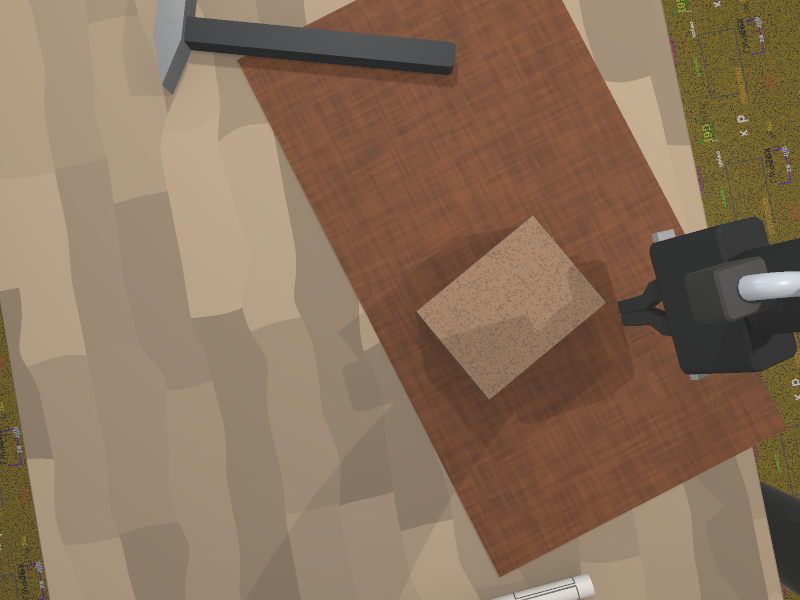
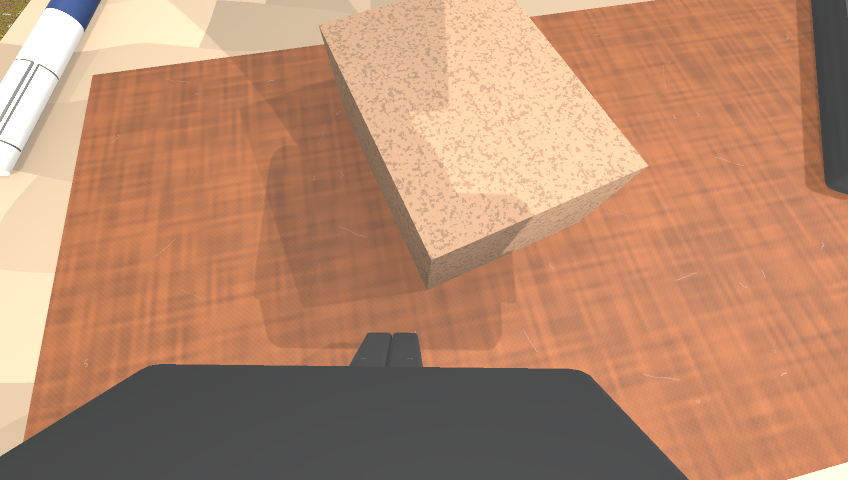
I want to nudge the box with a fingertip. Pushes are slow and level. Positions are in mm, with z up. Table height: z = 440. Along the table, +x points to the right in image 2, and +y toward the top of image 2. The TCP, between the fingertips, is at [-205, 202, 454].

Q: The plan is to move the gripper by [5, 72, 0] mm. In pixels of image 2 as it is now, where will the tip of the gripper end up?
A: [408, 183]

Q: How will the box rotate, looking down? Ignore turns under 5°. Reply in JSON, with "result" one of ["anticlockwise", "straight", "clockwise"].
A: {"result": "straight"}

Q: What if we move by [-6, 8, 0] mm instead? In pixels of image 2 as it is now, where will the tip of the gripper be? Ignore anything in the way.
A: [376, 326]

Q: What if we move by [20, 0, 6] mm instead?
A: [445, 348]

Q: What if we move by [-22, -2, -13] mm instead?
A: [342, 352]
